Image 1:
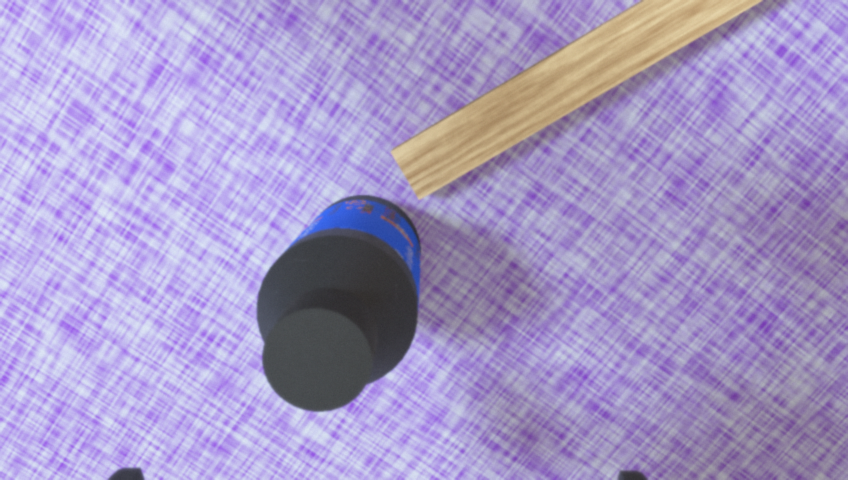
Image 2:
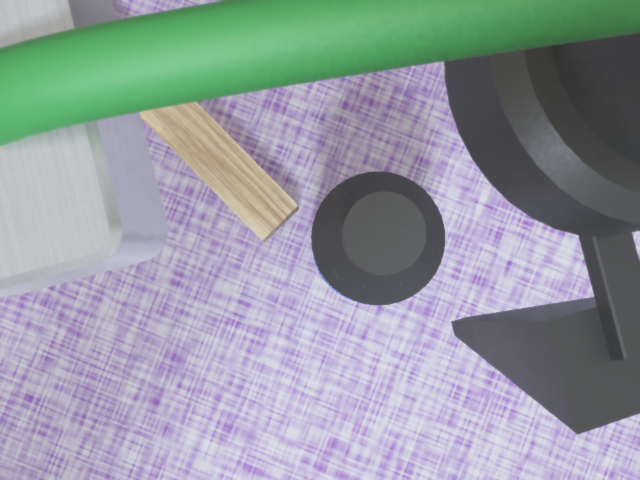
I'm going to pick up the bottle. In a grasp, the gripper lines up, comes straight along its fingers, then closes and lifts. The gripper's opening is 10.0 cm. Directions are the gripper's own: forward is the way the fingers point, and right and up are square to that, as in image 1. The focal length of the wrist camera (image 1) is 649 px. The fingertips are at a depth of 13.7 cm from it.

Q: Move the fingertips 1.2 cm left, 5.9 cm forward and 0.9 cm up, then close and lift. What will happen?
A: It's held firmly, and lifts cleanly.

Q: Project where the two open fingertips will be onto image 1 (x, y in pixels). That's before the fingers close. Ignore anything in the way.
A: [173, 277] and [529, 278]

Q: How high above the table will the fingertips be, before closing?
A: 10.1 cm

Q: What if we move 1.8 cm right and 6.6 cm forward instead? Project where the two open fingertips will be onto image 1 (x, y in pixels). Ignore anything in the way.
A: [286, 290] and [624, 291]

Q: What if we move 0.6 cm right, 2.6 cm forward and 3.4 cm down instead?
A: [231, 476] and [597, 478]

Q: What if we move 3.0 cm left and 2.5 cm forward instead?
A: [60, 387] and [469, 389]
